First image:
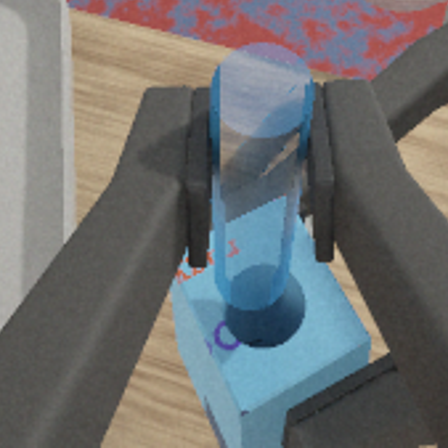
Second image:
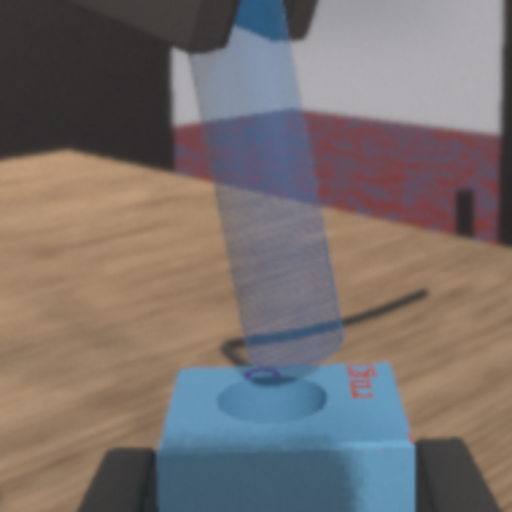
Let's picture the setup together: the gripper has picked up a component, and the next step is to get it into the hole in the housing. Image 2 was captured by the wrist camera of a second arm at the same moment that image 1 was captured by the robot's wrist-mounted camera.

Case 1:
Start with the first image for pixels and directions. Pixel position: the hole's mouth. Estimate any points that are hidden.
(263, 304)
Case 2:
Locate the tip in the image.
(251, 271)
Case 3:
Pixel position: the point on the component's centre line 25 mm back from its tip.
(255, 210)
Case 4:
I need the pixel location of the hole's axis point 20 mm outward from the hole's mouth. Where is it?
(262, 238)
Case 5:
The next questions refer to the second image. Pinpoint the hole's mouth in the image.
(272, 398)
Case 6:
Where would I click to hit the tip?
(296, 351)
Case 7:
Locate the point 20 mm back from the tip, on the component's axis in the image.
(267, 198)
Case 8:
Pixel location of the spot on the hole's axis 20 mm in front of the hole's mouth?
(269, 244)
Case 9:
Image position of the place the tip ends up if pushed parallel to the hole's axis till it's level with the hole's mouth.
(297, 395)
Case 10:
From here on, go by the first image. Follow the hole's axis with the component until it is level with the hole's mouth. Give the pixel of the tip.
(251, 290)
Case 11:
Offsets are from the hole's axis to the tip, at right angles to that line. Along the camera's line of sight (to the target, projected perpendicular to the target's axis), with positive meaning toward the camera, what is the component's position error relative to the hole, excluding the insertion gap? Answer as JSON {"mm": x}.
{"mm": -2.6}
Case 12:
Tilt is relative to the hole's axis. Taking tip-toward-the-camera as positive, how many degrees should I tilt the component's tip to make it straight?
10 degrees
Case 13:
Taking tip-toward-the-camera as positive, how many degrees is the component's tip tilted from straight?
-10 degrees
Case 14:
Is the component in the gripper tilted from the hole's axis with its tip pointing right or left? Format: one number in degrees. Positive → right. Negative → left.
-2
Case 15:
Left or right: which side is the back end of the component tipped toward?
Right
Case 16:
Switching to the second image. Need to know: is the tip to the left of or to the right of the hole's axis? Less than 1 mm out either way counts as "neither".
Right
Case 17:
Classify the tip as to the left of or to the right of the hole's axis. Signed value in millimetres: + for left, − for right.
-3.2
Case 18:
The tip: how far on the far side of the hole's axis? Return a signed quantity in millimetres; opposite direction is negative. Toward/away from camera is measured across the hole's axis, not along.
0.6
